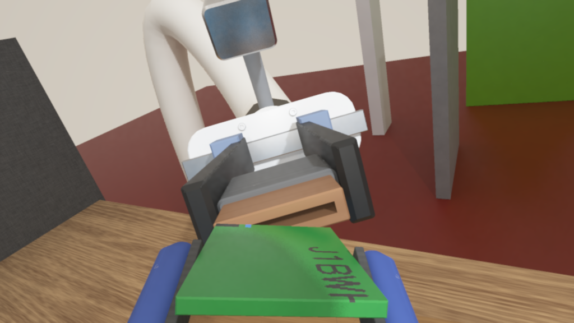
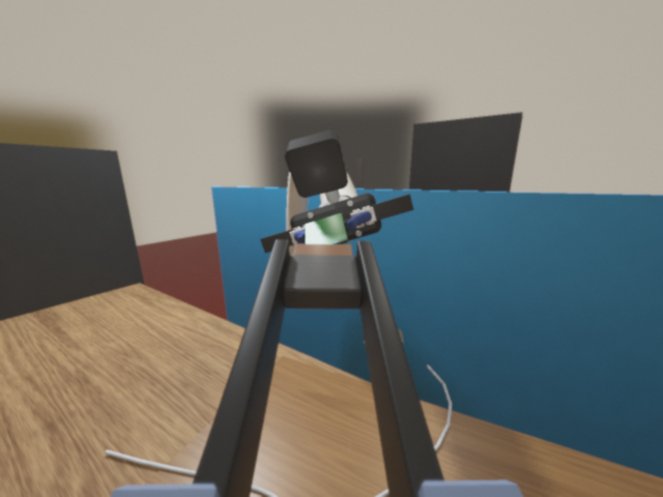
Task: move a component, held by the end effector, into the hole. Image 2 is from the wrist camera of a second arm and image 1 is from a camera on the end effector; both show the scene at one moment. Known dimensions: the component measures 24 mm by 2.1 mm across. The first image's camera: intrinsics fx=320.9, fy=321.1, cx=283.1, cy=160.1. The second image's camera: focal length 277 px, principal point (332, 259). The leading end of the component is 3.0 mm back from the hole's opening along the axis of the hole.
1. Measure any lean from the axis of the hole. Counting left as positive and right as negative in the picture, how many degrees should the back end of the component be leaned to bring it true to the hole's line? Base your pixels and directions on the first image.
2°
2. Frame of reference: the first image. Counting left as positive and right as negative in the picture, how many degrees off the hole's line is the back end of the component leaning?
-2°
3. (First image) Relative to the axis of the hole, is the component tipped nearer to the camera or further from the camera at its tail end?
Nearer
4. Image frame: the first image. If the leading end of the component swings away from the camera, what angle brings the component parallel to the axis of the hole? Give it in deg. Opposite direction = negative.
-6
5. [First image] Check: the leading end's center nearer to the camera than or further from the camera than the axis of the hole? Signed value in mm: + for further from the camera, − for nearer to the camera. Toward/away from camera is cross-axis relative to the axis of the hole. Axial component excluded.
0.5
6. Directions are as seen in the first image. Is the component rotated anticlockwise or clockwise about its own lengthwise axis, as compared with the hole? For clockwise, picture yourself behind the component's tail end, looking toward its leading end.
Clockwise
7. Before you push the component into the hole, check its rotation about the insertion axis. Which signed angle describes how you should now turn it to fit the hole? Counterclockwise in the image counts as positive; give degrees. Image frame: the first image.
+19°
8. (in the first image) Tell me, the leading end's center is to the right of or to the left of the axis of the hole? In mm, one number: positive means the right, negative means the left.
-1.9
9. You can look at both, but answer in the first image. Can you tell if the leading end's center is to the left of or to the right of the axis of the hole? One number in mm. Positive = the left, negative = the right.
1.9
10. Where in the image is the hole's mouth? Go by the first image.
(282, 222)
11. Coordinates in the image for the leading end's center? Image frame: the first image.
(273, 230)
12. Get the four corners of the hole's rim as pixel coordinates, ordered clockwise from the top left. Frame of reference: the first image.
(226, 231), (334, 201), (337, 212), (230, 243)
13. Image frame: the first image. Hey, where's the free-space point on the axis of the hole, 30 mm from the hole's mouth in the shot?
(289, 304)
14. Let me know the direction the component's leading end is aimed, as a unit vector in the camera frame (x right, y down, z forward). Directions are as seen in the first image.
[-0.07, -0.06, 1.00]
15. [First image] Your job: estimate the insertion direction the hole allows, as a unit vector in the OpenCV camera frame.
[-0.04, -0.16, 0.99]
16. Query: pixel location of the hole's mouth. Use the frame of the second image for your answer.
(323, 250)
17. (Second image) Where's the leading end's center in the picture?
(326, 247)
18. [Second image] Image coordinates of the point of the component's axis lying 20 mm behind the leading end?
(324, 229)
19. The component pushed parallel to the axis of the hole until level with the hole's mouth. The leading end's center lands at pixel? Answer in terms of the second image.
(326, 250)
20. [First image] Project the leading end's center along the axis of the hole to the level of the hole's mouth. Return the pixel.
(273, 224)
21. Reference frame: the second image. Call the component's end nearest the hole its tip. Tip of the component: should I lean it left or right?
Left.
